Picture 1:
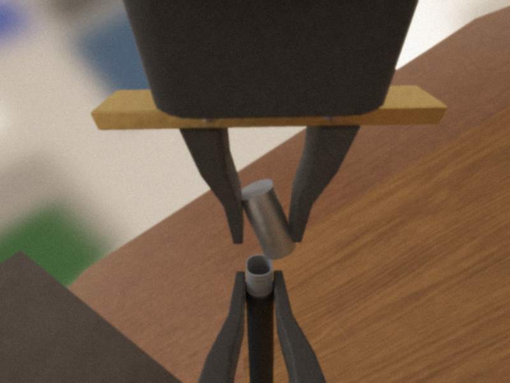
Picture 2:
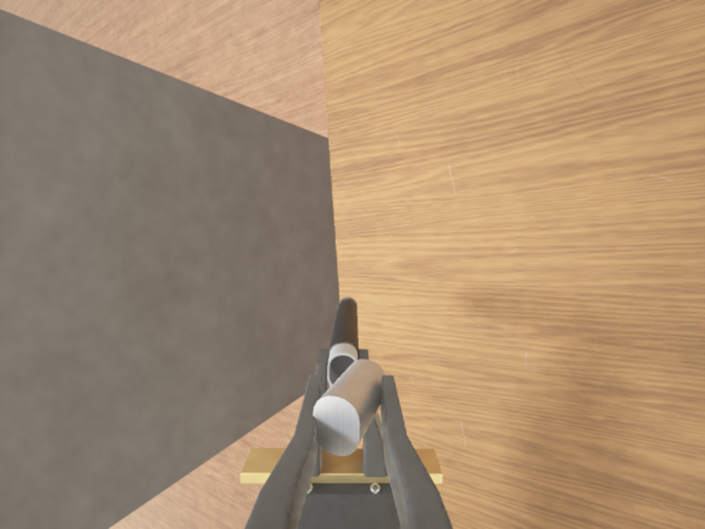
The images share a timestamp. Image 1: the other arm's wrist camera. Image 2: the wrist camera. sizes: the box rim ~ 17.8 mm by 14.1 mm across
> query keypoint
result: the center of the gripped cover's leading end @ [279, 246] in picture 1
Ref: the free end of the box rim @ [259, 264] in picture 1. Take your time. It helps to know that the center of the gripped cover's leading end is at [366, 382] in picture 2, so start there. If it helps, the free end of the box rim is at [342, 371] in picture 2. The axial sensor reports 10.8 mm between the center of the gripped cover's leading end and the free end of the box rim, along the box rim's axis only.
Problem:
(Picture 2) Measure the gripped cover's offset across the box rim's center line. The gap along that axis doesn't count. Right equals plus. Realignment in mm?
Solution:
-10.7 mm

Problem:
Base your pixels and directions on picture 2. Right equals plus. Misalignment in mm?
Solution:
10.7 mm

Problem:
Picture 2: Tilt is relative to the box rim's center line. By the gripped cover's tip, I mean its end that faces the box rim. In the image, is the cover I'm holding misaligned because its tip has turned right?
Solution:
Yes

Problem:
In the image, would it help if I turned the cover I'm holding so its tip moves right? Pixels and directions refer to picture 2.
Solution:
No
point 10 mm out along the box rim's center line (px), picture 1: [258, 248]
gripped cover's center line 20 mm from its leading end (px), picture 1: [265, 213]
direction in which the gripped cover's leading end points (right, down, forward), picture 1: [0.36, 0.87, 0.34]
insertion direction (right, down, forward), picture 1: [0.02, 0.94, 0.35]
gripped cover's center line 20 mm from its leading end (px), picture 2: [350, 405]
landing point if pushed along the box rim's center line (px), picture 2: [365, 371]
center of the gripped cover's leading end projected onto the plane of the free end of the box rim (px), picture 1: [279, 263]

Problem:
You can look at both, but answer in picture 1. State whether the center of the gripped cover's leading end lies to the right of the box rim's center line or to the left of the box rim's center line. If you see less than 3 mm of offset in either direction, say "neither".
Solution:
right

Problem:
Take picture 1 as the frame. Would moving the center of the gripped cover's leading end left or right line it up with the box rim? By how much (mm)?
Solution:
10.7 mm left
